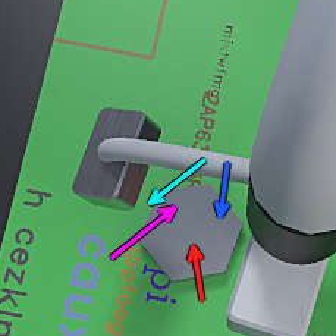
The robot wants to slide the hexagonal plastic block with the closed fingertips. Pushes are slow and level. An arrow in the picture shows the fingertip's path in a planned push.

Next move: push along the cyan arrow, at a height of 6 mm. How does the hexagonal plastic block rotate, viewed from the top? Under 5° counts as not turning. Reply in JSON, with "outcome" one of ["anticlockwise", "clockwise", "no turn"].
{"outcome": "anticlockwise"}
